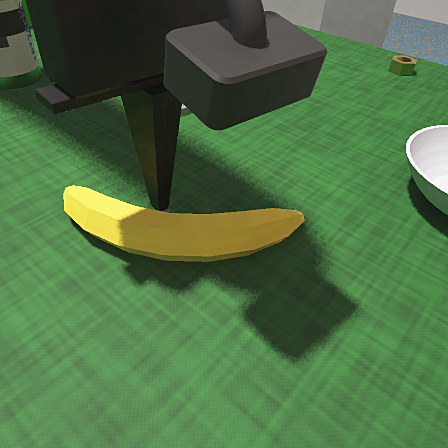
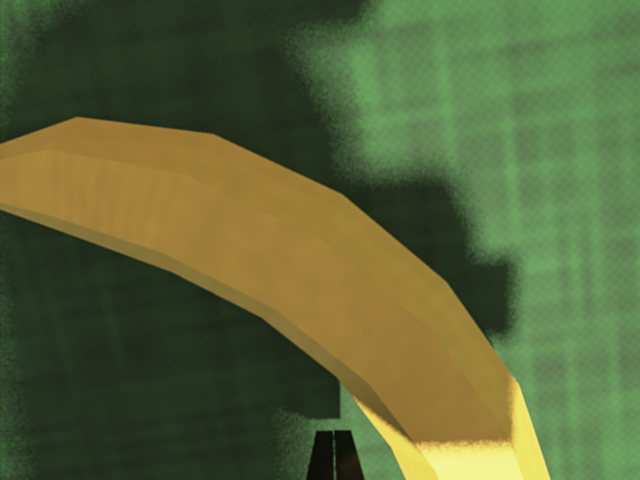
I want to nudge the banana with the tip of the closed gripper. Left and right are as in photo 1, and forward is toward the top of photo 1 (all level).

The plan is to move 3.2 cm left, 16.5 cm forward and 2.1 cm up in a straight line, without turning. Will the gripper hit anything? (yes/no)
no
